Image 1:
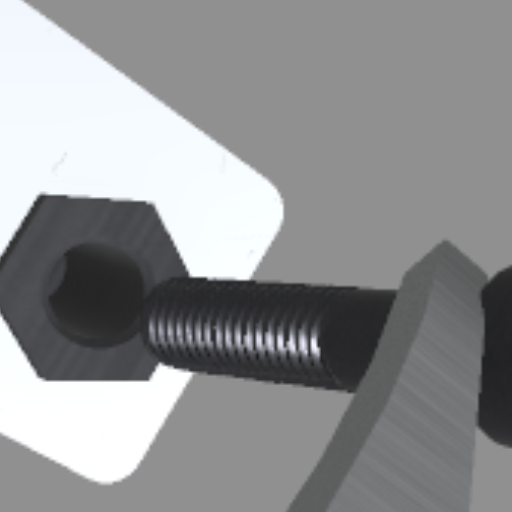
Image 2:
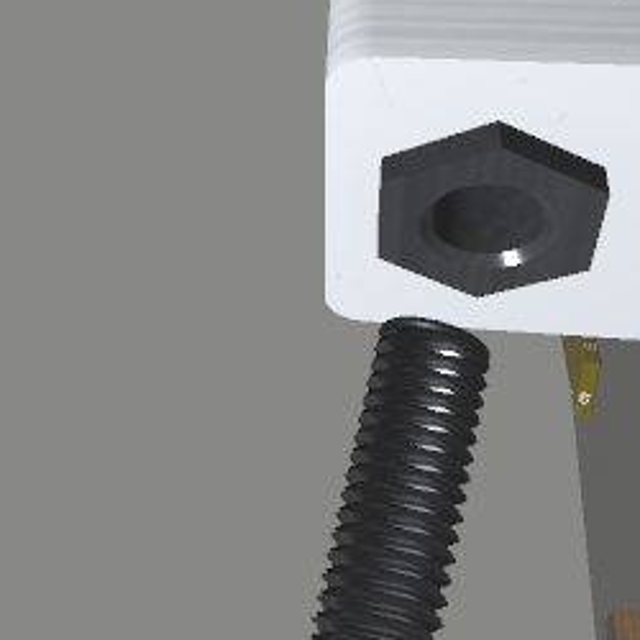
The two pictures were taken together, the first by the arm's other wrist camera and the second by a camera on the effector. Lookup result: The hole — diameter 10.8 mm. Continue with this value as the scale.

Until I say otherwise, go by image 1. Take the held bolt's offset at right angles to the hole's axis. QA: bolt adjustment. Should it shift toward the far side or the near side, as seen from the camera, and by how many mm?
Near side, 5.2 mm
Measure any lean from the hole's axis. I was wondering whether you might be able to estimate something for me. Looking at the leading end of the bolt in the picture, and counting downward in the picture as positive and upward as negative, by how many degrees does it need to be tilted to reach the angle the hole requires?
-9°
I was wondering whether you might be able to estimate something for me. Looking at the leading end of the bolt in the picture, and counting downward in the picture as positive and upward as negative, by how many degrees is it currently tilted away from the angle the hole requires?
+9°
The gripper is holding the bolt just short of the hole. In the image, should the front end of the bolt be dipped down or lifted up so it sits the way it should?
up
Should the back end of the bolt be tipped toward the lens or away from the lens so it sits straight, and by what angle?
Toward the lens, 14°
